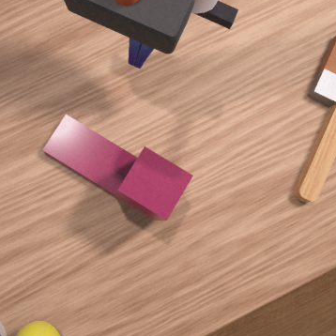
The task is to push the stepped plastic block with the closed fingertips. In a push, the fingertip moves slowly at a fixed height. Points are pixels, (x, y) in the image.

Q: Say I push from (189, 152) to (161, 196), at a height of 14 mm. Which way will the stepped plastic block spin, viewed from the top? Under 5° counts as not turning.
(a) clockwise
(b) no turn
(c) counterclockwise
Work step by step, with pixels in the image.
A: In the image, it goes mostly down.
The center of mass is at (136, 179).
The push's line passes right of the center of mass.
Pushing down, right of the center of mass, turns it clockwise.
Answer: a
